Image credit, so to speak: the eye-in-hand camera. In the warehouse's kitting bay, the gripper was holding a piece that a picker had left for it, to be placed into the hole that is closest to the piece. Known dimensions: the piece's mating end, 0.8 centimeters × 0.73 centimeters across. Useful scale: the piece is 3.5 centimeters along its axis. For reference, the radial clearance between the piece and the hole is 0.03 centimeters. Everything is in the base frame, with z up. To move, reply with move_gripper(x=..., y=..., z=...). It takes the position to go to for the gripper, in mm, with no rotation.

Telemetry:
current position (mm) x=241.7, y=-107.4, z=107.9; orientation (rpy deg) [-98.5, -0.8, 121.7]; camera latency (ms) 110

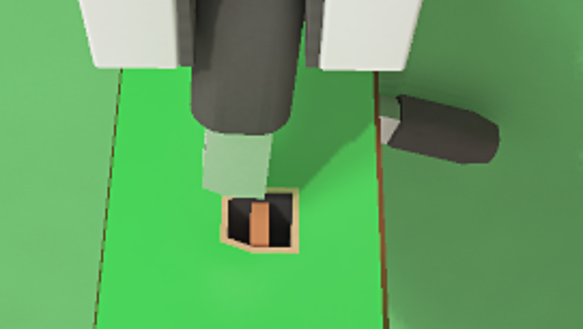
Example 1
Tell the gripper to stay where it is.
move_gripper(x=241.7, y=-107.4, z=107.9)
